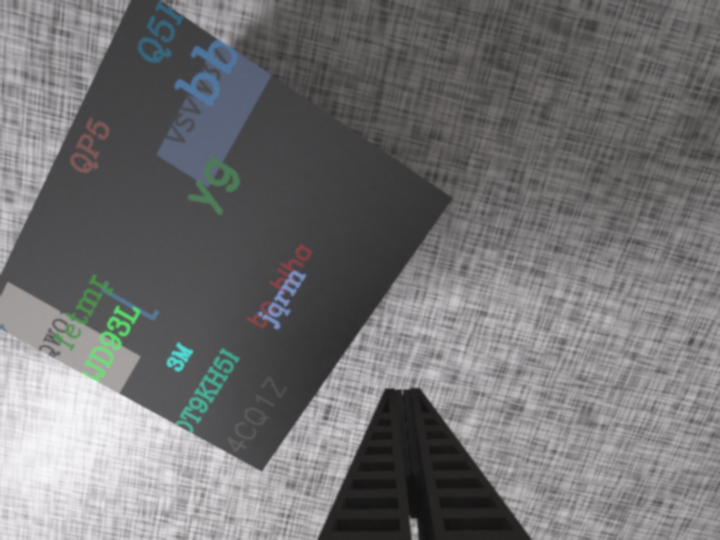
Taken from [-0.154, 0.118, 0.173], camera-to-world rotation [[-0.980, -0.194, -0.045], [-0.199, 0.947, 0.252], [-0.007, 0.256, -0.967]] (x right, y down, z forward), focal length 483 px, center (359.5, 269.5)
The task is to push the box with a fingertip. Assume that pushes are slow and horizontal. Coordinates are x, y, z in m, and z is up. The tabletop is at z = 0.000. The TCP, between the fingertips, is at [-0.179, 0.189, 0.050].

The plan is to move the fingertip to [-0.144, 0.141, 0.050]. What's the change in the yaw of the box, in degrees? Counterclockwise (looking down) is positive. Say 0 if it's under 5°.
26

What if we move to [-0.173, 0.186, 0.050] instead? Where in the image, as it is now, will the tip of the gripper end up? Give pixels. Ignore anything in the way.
[380, 397]

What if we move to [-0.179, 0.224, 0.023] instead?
[372, 455]

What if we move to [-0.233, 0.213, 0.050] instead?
[557, 512]

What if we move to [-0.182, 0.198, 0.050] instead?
[401, 439]
